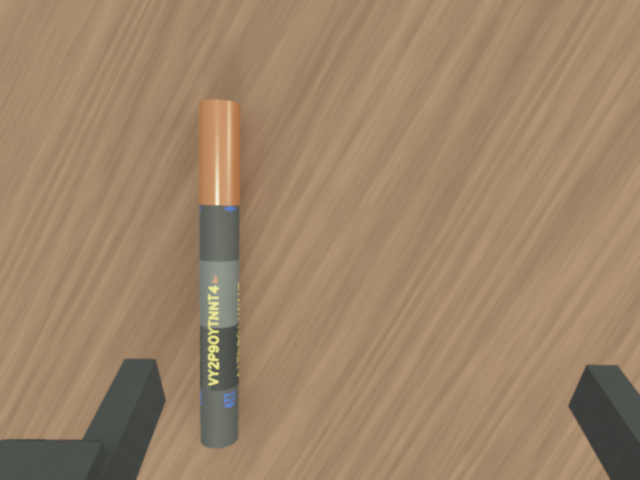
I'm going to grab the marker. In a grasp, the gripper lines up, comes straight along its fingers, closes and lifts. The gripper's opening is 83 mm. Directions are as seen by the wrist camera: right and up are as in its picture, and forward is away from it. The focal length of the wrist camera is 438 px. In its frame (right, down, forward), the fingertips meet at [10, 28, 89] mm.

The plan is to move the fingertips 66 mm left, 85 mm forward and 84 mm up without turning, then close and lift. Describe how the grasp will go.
It's held firmly, and lifts cleanly.

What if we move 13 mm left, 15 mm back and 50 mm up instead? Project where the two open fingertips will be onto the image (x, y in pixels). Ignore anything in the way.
[58, 105] and [548, 111]

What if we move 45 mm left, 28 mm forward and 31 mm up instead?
[34, 224] and [345, 228]

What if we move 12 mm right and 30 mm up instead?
[224, 224] and [633, 229]

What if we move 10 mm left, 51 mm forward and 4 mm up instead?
[188, 313] and [448, 316]

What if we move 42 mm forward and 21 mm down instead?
[213, 402] and [492, 406]

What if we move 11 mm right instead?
[219, 374] and [628, 380]
